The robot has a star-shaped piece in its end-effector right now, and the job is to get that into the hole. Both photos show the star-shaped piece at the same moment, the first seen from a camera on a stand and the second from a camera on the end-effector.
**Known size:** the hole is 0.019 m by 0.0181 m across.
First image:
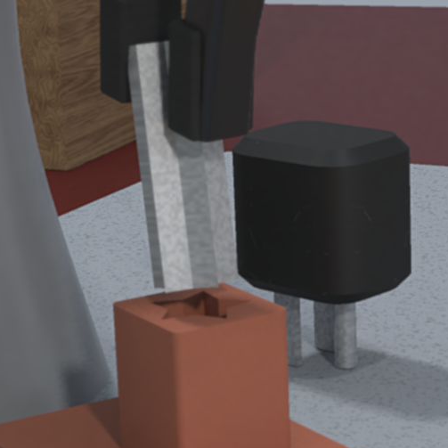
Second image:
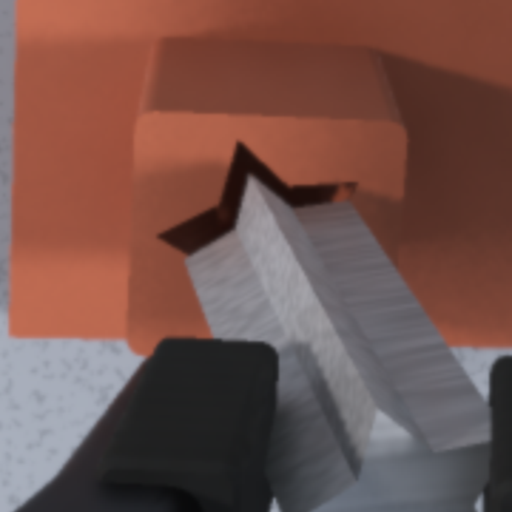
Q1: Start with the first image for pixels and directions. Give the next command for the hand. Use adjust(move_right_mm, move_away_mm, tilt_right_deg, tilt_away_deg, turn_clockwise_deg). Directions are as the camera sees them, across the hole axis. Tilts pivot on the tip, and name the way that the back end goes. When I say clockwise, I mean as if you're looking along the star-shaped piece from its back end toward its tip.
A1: adjust(0.4, -0.6, 4, -9, 2)
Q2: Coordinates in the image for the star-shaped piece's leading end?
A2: (195, 285)
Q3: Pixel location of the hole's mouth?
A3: (198, 306)
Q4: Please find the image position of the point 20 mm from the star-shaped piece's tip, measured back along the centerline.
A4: (182, 174)
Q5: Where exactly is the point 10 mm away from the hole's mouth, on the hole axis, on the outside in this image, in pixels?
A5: (195, 252)
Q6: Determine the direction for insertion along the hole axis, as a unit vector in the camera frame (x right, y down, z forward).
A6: [0.06, 0.95, 0.30]
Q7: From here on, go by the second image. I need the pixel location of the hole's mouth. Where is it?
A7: (266, 239)
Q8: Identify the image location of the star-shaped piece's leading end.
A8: (275, 254)
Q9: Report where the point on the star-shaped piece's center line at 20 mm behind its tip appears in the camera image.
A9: (325, 352)
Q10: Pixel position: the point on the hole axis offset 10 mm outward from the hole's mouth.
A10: (268, 281)
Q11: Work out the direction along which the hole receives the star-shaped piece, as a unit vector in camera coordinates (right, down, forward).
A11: [-0.13, -0.23, 0.96]
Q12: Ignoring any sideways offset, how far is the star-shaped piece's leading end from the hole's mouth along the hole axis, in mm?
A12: 3.8 mm
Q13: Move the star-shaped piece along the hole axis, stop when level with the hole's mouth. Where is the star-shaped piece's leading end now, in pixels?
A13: (274, 239)
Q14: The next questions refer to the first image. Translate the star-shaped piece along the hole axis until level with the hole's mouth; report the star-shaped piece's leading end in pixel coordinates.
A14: (196, 305)
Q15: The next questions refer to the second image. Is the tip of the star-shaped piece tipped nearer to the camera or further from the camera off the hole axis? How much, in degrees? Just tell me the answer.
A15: 2.3° nearer
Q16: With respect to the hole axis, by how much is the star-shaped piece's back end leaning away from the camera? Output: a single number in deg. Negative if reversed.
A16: 2.3
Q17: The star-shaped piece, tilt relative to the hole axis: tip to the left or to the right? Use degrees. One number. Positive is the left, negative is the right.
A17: 9.8
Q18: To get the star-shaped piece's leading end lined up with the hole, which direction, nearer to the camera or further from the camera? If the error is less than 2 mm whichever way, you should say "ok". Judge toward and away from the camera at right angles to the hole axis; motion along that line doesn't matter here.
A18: ok
